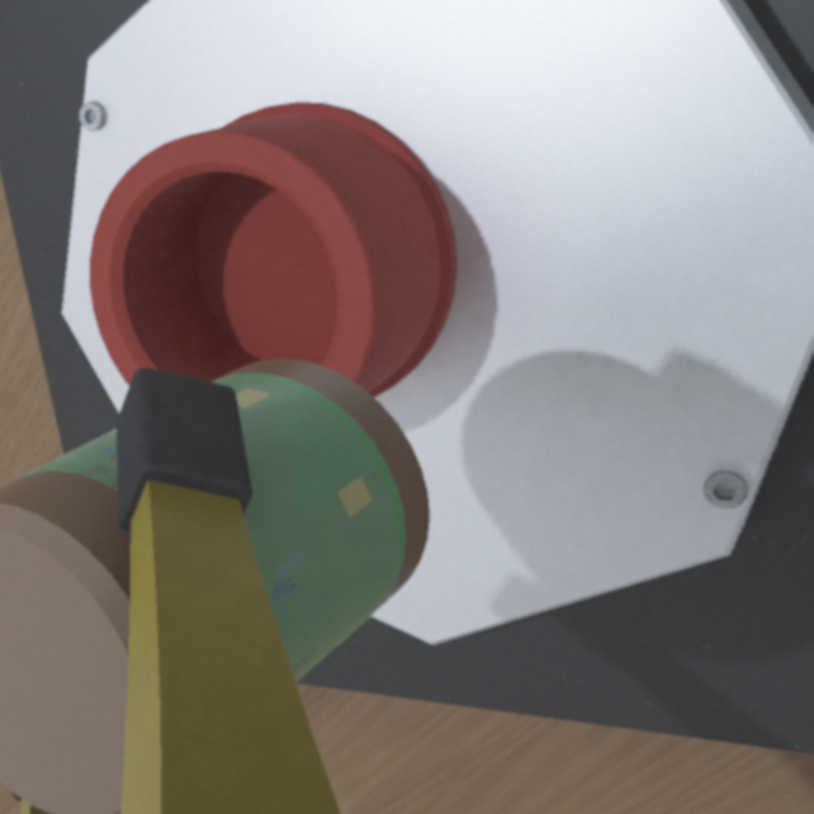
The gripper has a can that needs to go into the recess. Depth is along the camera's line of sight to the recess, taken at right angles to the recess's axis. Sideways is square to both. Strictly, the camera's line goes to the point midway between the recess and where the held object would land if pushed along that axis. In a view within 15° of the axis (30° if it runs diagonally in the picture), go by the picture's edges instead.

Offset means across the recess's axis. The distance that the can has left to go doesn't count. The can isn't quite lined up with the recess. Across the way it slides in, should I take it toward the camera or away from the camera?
away
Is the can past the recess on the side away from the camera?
No
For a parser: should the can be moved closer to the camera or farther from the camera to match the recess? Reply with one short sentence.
It should be moved farther from the camera.
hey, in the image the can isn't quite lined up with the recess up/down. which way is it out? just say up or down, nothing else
down
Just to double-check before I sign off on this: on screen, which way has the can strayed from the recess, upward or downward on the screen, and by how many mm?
Downward, 33.8 mm
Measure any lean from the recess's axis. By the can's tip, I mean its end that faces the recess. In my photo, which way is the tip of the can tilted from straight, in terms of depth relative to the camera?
Toward the camera
